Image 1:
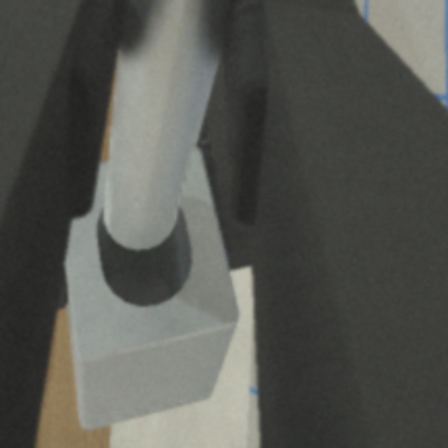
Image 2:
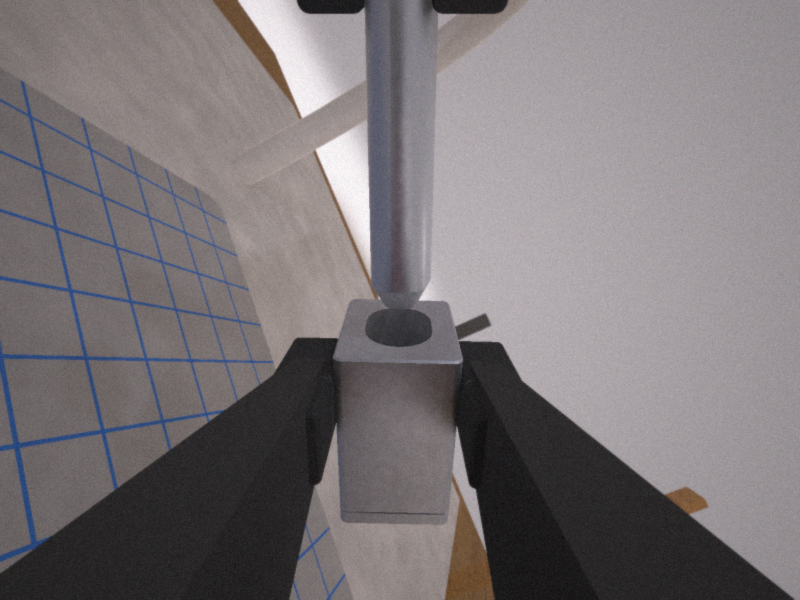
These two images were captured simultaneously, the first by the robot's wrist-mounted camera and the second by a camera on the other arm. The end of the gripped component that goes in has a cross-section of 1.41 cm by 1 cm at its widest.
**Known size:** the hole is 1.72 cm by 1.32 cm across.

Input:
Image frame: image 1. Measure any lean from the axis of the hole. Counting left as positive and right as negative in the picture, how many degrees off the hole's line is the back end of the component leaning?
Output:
-2°
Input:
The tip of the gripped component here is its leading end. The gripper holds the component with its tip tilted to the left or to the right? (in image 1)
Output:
The tip is tilted to the left.
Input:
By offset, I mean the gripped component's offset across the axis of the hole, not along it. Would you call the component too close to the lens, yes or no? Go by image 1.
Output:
No
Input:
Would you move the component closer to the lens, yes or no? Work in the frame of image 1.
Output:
Yes
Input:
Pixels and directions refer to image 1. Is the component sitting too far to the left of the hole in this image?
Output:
Yes
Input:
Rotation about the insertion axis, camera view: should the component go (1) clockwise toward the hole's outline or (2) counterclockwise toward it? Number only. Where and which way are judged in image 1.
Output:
2
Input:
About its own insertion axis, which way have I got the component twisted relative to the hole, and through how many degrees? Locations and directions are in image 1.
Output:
Clockwise, through 14 degrees.
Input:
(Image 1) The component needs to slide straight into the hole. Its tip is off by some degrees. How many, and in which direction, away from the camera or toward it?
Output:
3 degrees, away from the camera.
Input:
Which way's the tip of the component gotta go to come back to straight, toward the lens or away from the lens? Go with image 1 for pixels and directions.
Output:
Toward
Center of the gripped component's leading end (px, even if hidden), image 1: [139, 206]
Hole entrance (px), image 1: [144, 242]
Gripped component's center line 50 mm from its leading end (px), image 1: [171, 25]
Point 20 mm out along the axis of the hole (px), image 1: [150, 183]
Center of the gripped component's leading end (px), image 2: [401, 301]
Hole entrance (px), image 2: [398, 325]
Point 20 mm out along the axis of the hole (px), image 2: [401, 226]
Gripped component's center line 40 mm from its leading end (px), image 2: [402, 59]
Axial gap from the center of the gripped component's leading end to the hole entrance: 0.6 cm
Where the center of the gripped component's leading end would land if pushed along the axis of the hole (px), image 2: [400, 331]
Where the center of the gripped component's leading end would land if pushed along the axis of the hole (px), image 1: [138, 224]
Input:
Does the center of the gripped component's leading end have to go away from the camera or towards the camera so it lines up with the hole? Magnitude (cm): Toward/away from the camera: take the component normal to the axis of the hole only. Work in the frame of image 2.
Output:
Away, 0.3 cm
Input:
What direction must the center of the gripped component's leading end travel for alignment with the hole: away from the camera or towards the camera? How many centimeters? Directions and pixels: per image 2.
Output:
Away, 0.3 cm
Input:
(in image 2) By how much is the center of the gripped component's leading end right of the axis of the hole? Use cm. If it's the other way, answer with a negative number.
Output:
0.0
